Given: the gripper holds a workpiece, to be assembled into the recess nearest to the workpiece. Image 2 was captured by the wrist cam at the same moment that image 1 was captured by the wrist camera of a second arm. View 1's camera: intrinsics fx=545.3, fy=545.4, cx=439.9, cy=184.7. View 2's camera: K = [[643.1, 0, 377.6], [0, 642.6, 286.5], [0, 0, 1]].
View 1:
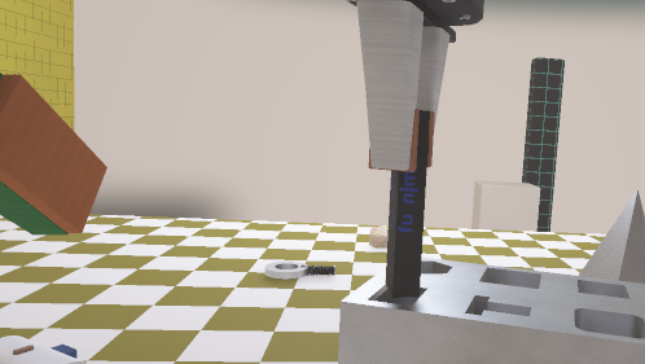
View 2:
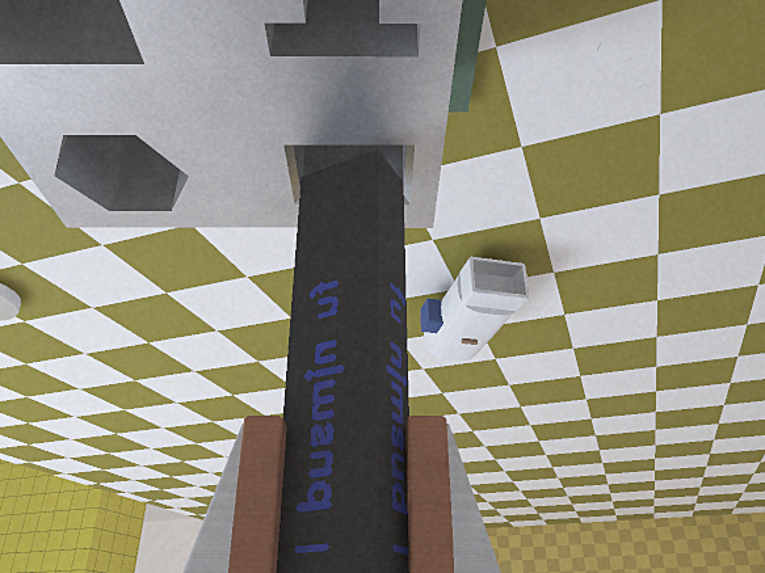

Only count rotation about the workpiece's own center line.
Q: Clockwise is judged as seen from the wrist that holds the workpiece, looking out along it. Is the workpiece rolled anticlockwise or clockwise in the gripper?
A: anticlockwise
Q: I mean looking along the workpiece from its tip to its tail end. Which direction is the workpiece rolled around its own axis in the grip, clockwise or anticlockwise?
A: clockwise
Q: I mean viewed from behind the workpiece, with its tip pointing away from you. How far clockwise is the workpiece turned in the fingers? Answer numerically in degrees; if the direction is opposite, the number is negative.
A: -28
